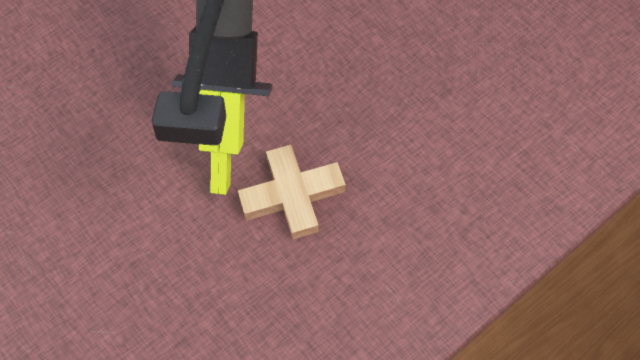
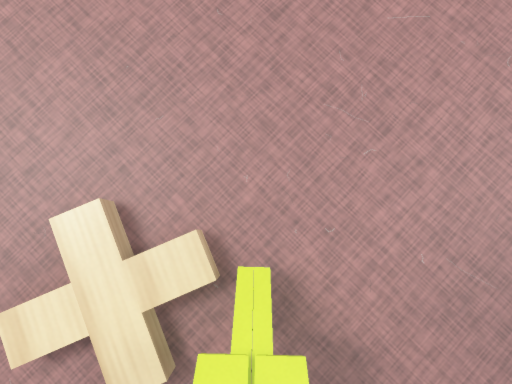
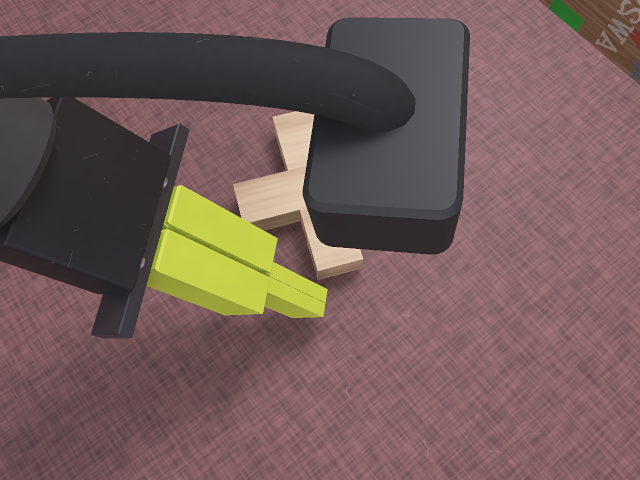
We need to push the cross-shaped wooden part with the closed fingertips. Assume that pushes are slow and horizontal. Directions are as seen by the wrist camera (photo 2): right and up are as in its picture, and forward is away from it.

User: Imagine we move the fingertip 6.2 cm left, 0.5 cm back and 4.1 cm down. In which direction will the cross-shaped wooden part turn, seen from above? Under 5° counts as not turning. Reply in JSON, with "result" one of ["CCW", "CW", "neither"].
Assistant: {"result": "CW"}

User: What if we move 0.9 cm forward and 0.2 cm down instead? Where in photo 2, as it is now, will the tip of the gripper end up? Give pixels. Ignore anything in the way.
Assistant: [253, 280]

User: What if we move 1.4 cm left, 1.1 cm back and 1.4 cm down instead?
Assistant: [221, 318]

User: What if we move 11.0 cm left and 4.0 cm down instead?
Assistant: [26, 364]

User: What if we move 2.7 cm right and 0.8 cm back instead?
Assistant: [312, 285]
